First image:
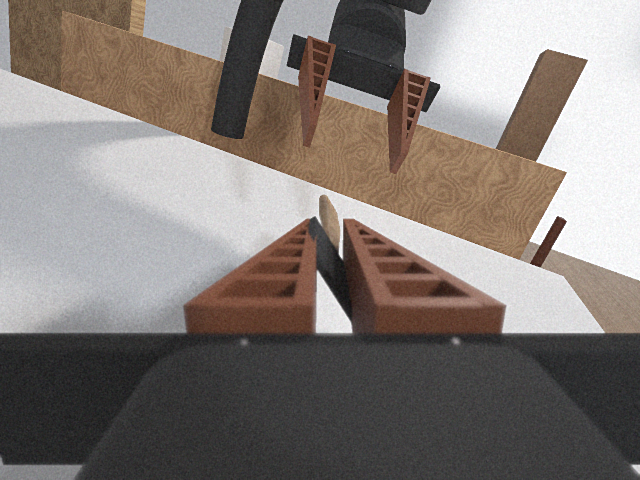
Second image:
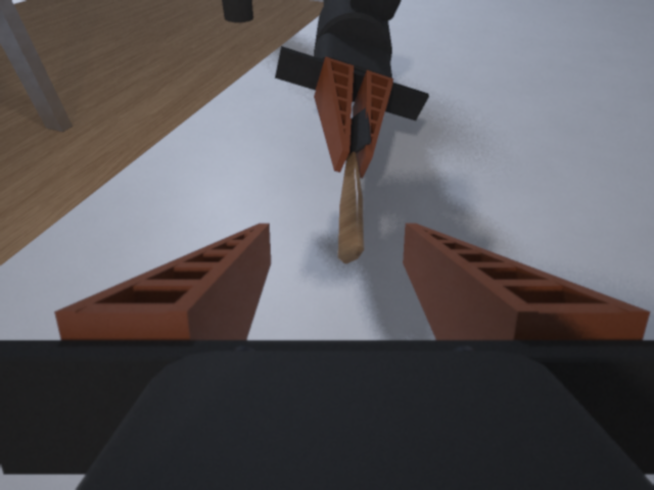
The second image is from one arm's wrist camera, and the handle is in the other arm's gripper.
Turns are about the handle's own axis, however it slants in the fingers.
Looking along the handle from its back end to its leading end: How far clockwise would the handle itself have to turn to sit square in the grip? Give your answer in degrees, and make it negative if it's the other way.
31
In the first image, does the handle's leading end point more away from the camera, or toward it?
Away
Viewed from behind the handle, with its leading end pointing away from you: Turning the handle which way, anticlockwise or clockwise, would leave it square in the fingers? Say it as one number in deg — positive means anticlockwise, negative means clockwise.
-31
